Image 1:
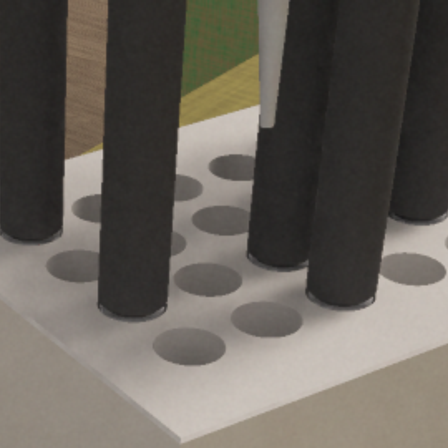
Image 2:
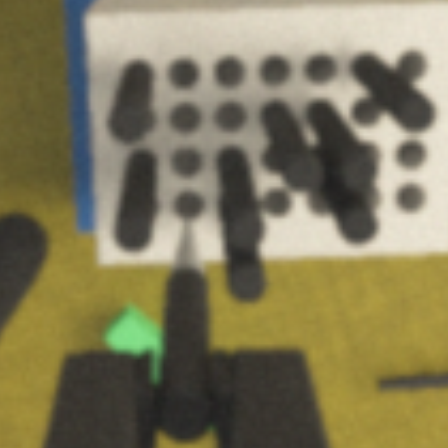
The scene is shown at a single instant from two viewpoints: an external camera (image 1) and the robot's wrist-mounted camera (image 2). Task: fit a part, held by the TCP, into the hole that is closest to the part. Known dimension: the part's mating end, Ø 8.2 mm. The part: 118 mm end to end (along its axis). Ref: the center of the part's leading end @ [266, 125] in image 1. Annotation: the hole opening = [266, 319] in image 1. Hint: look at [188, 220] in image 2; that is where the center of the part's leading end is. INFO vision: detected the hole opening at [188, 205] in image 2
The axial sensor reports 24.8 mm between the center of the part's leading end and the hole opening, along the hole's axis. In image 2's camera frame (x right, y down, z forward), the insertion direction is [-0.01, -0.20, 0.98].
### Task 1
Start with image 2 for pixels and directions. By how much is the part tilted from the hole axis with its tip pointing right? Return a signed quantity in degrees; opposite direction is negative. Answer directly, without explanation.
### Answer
1
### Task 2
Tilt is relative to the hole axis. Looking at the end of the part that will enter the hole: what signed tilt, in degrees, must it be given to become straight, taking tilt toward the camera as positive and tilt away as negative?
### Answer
3°
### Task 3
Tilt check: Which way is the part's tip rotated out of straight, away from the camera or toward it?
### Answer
The tip is rotated 3° away from the camera.
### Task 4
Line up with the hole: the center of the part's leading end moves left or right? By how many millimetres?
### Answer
0.2 mm right
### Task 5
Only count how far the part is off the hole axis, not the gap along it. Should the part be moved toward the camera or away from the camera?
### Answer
away from the camera
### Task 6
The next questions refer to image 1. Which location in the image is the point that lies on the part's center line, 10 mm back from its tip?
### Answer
[271, 42]
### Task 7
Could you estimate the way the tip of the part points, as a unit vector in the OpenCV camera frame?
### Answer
[0.06, 0.83, 0.56]
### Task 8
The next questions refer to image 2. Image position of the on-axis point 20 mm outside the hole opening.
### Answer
[189, 227]
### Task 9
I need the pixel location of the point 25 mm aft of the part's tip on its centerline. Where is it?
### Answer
[187, 247]
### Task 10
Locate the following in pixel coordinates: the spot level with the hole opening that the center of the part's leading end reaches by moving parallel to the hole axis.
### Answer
[187, 194]
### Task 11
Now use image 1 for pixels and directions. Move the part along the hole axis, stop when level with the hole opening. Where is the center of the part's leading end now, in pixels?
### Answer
[248, 309]
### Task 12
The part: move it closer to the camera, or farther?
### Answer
Closer
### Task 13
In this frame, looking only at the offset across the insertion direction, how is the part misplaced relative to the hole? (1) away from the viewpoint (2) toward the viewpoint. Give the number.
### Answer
1
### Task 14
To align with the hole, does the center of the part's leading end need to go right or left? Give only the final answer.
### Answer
right
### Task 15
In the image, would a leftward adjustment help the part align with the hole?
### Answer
No
